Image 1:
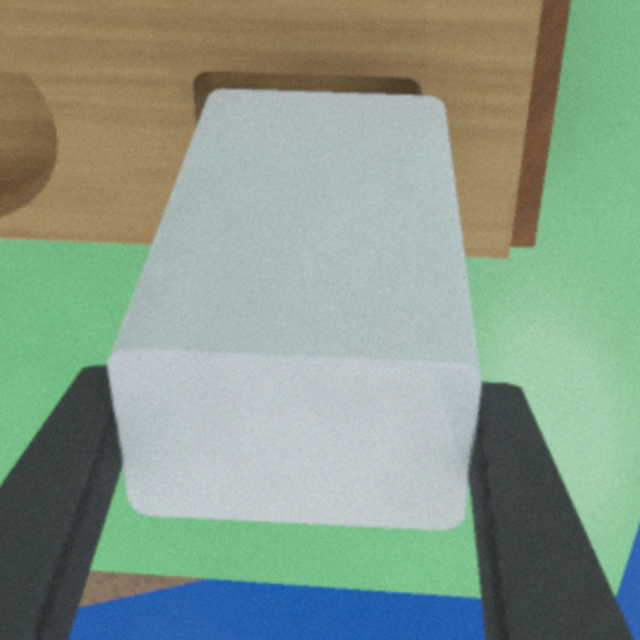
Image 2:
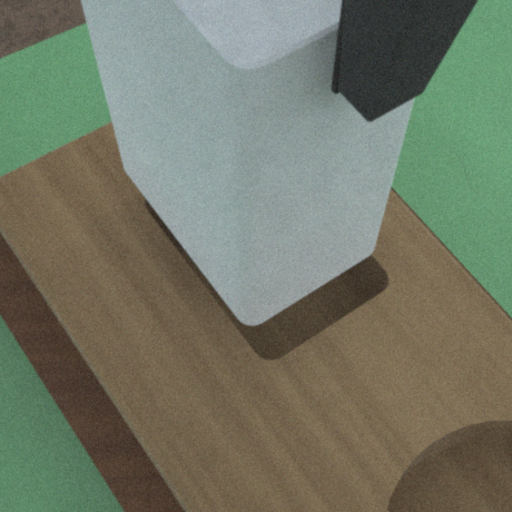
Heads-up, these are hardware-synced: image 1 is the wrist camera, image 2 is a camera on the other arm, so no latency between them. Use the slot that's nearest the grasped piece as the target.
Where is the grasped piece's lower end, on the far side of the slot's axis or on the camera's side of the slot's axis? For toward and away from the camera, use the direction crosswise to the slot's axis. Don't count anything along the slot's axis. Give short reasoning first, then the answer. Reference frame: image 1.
Image 1: leading end at (325, 159), slot at (307, 141)
Image 2: leading end at (247, 205), slot at (265, 239)
Let g be the gap along the axis, d the offset away from image 1's camera, and s the offset to the right in image 1
s ≈ 4.2 mm
In image 1 it looks 3.0 mm out along the axis: 0.55 g + 0.83 d - 0.02 s = 3.0
In image 2 it looks -3.6 mm across the axis (right is positive): 0.87 d - 0.5 s = -3.6
Solving: g = 8.2 mm, d = -1.7 mm
Answer: Camera's side
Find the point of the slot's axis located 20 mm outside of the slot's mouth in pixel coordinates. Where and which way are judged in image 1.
(298, 199)
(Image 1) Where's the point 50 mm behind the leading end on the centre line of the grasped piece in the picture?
(304, 355)
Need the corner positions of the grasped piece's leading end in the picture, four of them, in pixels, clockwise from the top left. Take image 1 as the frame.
(209, 89), (443, 97), (433, 224), (217, 216)
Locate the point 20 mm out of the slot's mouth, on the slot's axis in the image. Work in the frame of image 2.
(266, 181)
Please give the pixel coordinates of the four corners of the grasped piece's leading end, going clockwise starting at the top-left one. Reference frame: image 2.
(121, 163), (246, 98), (378, 248), (248, 329)
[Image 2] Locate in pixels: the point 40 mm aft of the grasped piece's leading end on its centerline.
(244, 54)
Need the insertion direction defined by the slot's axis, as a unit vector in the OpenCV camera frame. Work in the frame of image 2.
[-0.06, 0.43, 0.90]
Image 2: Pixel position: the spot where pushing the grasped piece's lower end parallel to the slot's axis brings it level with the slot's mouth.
(247, 228)
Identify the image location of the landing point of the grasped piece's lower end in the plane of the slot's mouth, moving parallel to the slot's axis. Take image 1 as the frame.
(327, 136)
